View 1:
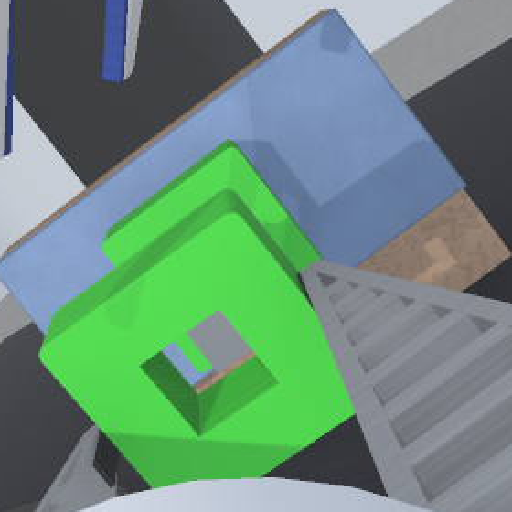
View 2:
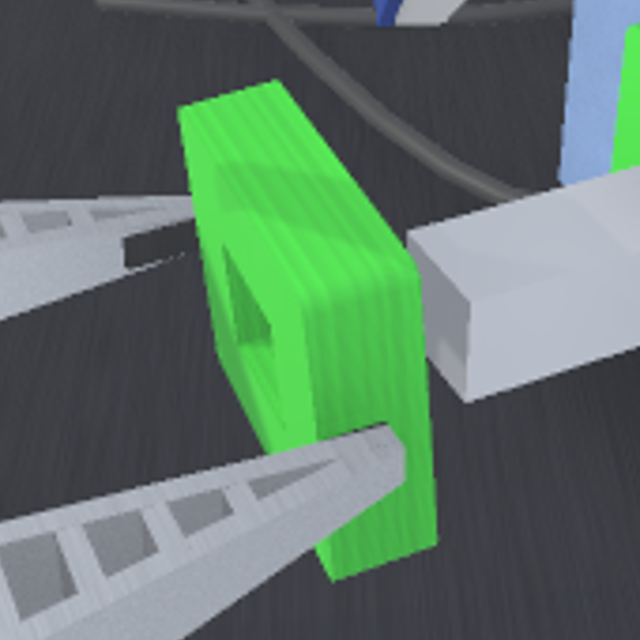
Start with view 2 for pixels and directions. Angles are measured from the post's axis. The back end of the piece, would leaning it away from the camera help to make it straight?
No
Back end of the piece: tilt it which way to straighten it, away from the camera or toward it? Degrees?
Toward the camera, 6°
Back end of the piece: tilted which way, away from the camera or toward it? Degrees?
Away from the camera, 6°
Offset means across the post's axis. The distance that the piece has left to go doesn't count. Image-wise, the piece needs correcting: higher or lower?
Lower
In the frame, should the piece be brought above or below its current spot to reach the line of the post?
Below
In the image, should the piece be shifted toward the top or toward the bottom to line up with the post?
Toward the bottom
